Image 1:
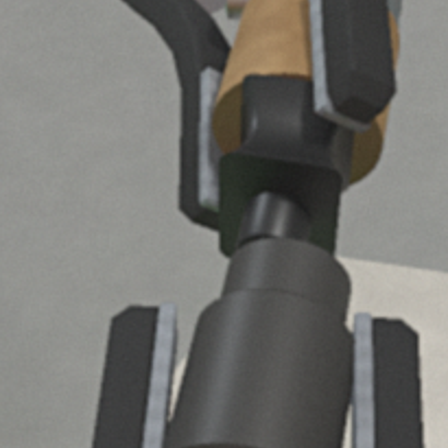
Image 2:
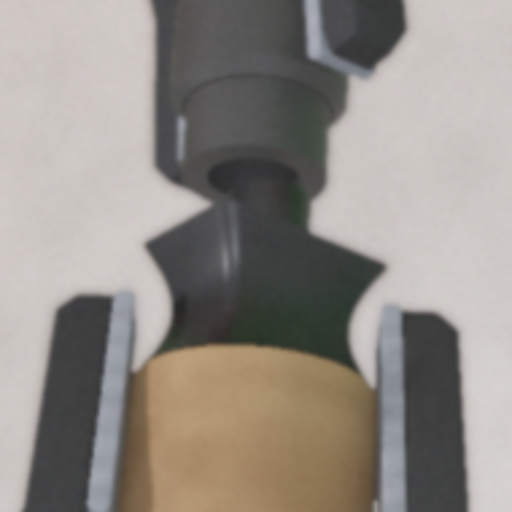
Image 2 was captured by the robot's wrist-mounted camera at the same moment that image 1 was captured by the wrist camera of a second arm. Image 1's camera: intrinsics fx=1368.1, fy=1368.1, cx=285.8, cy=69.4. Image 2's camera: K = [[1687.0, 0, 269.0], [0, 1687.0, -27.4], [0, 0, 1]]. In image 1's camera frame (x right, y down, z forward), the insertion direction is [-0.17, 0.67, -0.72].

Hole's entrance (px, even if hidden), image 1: (289, 280)
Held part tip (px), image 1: (269, 256)
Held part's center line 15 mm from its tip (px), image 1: (294, 144)
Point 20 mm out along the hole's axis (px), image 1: (320, 132)
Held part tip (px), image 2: (270, 197)
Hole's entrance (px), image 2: (254, 179)
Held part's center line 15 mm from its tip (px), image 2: (256, 378)
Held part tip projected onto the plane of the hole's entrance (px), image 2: (272, 169)
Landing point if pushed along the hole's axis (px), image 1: (264, 276)
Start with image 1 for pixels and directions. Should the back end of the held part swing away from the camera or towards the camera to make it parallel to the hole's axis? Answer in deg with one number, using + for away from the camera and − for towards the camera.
+1
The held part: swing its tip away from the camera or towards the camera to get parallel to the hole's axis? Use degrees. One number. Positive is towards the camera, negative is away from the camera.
+1
